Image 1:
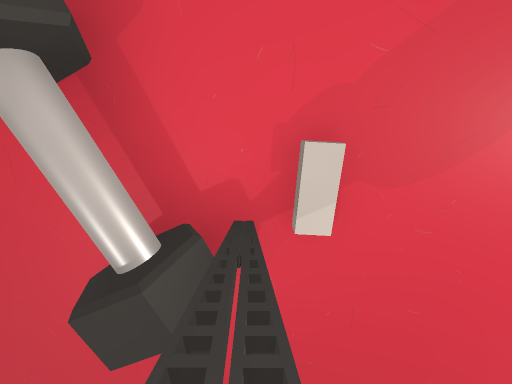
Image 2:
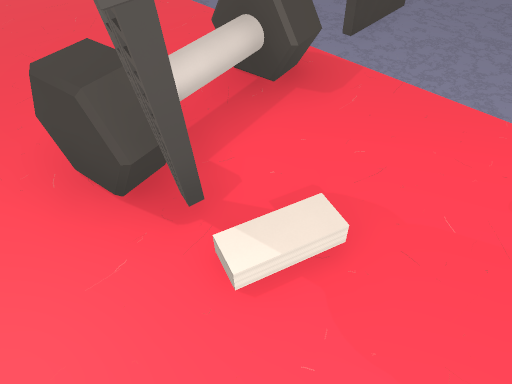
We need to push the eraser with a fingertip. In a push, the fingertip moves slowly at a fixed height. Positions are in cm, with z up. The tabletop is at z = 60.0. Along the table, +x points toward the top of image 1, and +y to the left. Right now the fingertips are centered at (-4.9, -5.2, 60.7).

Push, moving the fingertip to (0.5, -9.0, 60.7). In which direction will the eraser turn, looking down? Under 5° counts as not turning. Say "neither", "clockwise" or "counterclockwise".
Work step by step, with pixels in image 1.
The push goes from (243, 226) to (312, 136).
In image 1, it goes mostly up.
The center of mass is at (316, 188).
The push's line passes left of the center of mass.
Pushing up, left of the center of mass, turns it clockwise.
Answer: clockwise
